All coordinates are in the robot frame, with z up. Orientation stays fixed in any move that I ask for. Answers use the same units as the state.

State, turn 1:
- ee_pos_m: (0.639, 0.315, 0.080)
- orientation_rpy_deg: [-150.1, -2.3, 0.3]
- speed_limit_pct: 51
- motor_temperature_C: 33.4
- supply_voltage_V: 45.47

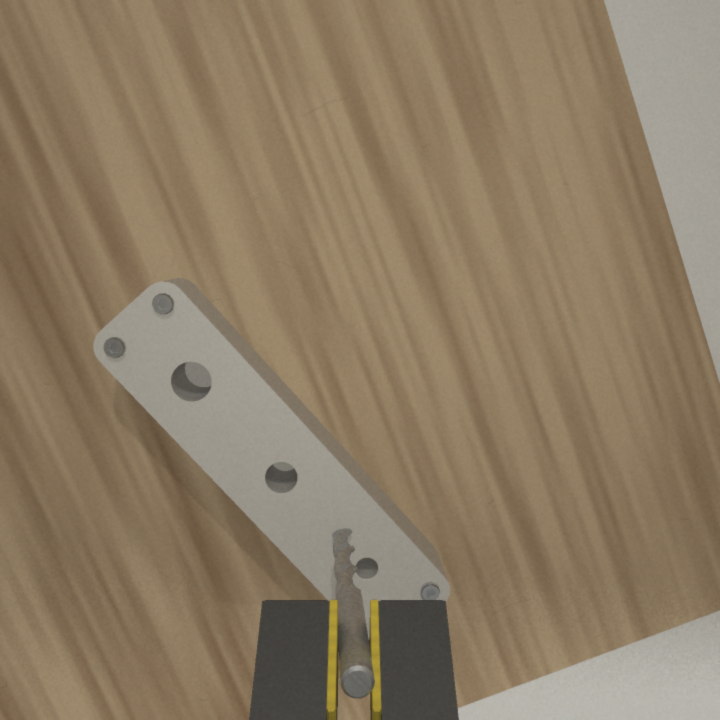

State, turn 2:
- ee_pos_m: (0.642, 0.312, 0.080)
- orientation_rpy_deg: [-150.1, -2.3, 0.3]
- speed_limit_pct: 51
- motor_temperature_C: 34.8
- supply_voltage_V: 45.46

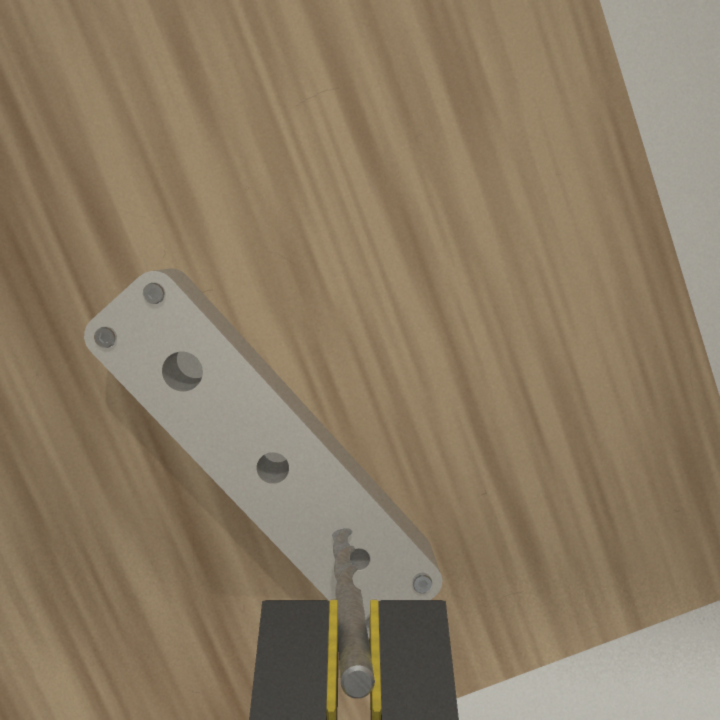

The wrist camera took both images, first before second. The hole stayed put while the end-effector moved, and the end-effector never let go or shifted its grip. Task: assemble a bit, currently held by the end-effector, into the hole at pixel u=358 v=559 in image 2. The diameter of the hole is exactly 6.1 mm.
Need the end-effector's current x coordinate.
0.642 m

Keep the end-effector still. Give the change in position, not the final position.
(0.000, 0.000, 0.000)

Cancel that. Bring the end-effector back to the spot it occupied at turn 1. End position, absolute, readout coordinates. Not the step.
(0.639, 0.315, 0.080)
